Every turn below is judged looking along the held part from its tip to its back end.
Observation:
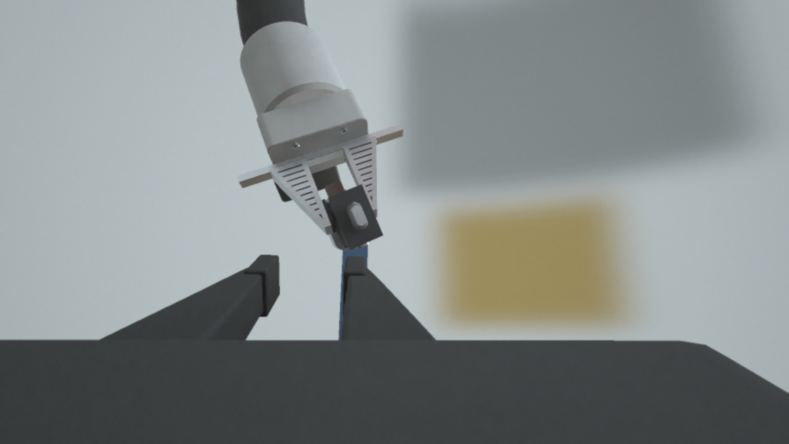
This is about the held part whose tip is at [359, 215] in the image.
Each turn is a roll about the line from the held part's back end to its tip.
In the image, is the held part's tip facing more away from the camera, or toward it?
Toward
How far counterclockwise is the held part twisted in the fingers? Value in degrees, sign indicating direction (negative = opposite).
3
